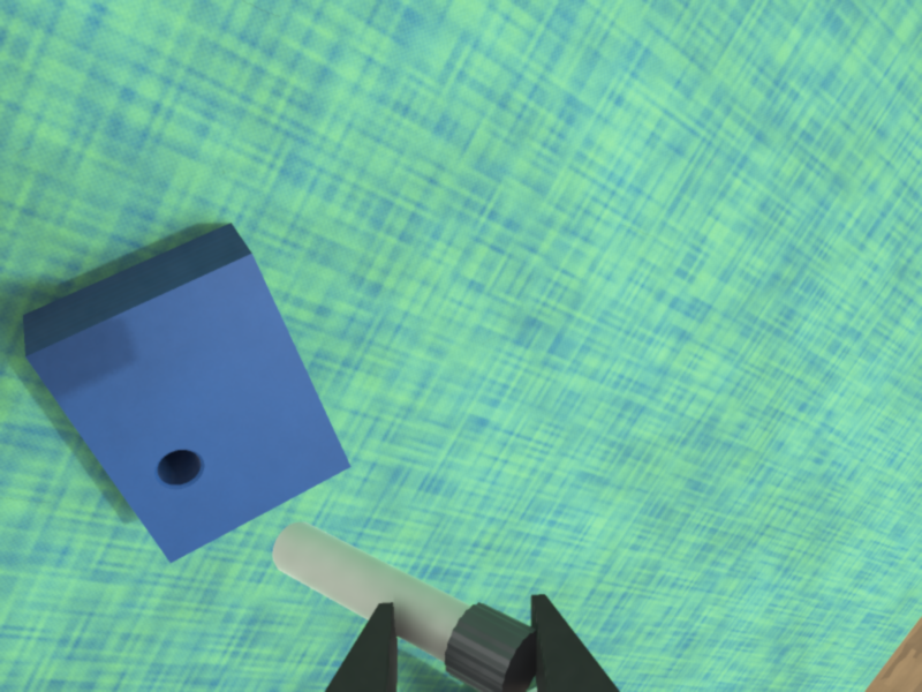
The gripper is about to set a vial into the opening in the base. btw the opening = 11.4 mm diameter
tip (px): (290, 544)
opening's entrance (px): (179, 469)
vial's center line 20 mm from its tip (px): (374, 589)
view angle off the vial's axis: 52 degrees
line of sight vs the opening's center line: 35 degrees
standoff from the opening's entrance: 81.8 mm
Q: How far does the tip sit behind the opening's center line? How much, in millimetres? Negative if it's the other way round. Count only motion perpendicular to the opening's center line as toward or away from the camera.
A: -33.5
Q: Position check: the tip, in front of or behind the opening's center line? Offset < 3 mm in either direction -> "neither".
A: in front
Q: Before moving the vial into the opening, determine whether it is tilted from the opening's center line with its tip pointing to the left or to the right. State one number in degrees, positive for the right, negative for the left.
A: -28
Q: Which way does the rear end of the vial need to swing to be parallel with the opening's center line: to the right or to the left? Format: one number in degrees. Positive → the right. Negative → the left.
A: -28
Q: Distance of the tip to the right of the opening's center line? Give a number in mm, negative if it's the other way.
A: 16.1
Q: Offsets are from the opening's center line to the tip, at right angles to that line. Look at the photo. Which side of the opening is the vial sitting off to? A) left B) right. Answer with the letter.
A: B
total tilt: 29 degrees
